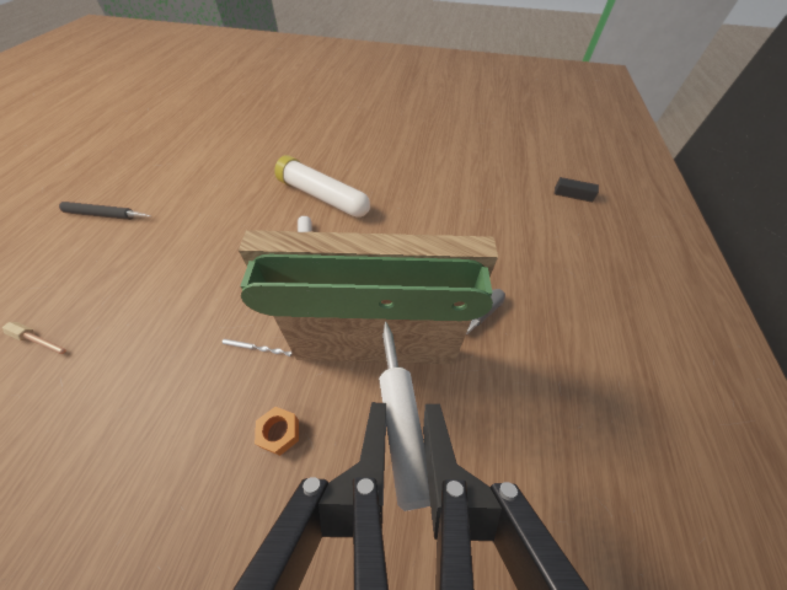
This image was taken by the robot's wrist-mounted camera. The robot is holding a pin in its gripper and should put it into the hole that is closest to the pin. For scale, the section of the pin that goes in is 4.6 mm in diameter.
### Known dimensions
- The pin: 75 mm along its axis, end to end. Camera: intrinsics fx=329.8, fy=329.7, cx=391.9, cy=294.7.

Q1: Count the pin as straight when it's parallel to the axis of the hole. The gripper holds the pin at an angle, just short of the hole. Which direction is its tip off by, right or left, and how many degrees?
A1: Left, 10 degrees

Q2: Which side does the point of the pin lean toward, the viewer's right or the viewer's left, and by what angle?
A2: The viewer's left, 10°

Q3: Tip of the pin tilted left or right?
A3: Left
